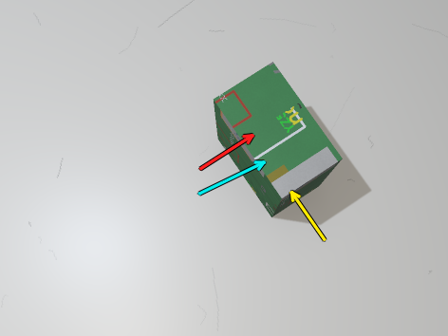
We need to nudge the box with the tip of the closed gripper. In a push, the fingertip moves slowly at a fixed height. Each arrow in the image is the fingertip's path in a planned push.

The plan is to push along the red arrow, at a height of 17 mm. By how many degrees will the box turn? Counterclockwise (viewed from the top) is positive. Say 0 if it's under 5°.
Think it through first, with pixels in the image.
The push goes from (200, 168) to (252, 135).
In the image, it goes mostly right.
The center of mass is at (272, 147). Projected to the push's height, it's at (270, 154).
The push's line passes above the center of mass.
Pushing right, above the center of mass, turns it clockwise.
Answer: -22
